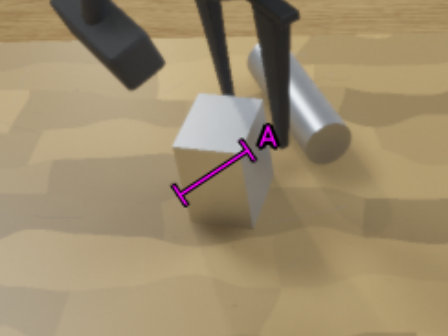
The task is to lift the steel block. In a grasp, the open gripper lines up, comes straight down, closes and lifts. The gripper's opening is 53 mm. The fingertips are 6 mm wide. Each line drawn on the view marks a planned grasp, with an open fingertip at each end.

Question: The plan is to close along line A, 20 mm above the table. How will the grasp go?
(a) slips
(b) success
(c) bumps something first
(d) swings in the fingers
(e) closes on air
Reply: c
